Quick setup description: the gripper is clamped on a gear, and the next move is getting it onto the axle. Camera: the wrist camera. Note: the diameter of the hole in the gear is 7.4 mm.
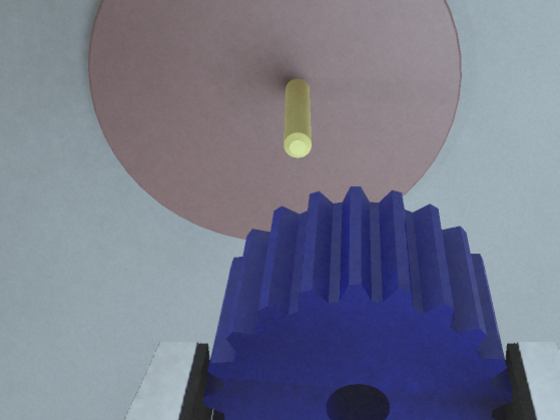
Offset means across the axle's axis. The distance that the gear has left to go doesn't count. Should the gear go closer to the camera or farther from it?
Farther
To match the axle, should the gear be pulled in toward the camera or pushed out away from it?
Pushed out
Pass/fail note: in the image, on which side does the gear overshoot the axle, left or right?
Right
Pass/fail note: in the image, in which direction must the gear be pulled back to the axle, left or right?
Left
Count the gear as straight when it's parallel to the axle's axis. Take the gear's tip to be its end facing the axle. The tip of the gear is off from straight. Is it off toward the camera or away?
toward
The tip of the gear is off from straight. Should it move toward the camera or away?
away
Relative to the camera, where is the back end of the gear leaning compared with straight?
Away from the camera
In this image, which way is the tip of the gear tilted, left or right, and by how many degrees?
Right, 3.8 degrees
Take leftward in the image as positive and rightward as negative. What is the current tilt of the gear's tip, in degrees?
-3.8°
